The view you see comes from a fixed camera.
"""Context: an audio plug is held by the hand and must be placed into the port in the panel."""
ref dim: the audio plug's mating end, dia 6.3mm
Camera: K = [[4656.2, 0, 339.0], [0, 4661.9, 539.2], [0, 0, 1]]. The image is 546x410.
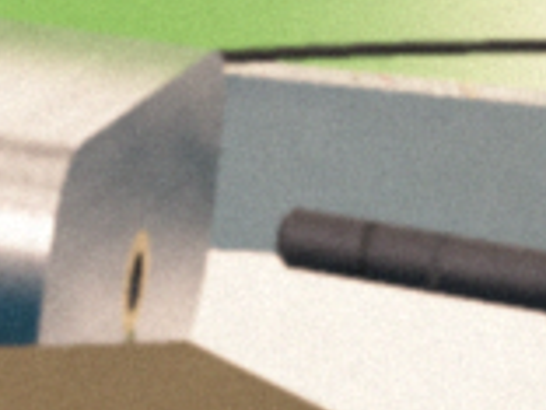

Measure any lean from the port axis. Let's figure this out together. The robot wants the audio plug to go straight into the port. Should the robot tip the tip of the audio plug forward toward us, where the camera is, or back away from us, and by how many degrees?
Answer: Forward toward us, 7 degrees.

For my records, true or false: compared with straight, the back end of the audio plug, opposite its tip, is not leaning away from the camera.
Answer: True

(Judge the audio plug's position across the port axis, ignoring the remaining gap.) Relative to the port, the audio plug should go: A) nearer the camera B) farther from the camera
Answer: B

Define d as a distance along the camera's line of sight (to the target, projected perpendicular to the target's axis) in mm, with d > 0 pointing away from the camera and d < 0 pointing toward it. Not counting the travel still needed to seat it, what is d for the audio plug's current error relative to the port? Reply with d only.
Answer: -23
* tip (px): (282, 236)
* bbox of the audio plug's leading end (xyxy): [275, 214, 290, 258]
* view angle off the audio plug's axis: 73°
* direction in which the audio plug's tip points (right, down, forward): [-0.95, -0.18, 0.27]
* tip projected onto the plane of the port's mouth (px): (100, 208)
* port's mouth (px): (135, 281)
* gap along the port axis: 19 mm
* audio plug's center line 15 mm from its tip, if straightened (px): (427, 259)

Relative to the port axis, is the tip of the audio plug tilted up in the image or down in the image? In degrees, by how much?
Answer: 1° up
